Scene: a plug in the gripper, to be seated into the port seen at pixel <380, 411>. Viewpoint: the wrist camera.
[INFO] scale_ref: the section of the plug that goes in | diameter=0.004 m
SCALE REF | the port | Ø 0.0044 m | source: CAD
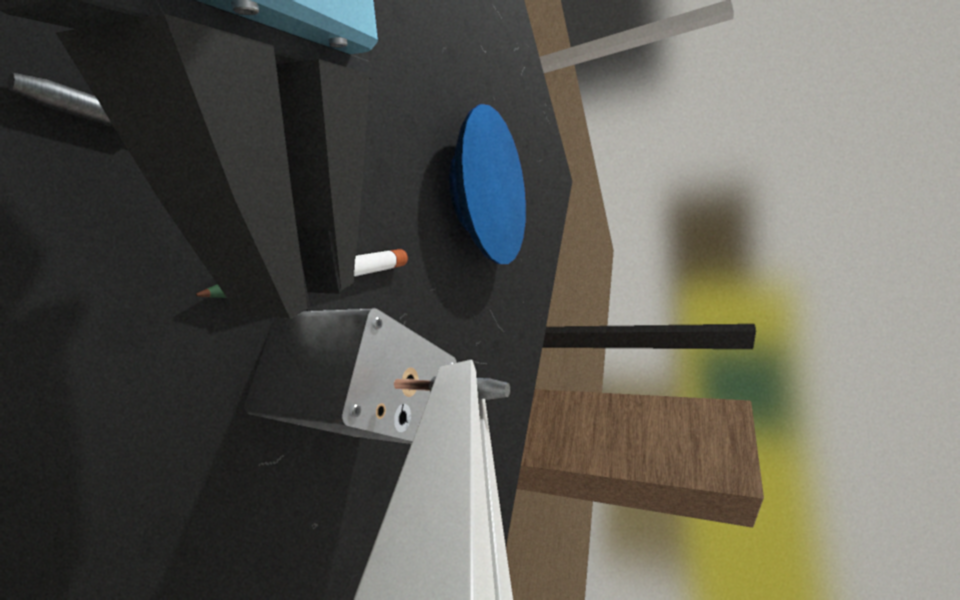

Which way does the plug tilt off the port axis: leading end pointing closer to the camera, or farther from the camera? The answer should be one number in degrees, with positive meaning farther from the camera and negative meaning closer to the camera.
0

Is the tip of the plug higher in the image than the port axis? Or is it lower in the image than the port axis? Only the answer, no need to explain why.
higher

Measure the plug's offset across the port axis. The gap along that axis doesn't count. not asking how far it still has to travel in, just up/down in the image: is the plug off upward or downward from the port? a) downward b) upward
b
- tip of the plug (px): (395, 383)
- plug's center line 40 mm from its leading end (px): (487, 388)
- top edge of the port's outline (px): (381, 405)
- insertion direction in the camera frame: [-0.90, 0.04, 0.44]
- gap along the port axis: 6.4 mm
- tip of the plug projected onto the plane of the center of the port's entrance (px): (382, 383)
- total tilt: 0°
